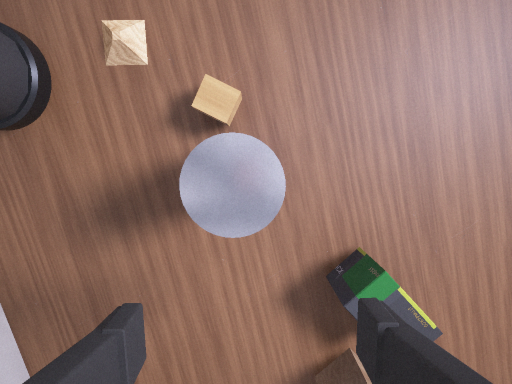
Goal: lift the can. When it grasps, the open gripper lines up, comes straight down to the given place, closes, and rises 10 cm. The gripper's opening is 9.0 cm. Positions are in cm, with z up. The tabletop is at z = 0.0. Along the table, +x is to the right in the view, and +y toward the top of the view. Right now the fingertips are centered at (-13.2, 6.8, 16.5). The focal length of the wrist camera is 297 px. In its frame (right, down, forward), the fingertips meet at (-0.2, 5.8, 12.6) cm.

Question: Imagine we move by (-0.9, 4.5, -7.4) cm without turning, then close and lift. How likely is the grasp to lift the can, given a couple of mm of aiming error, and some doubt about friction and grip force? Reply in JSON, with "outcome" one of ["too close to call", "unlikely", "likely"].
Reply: {"outcome": "likely"}
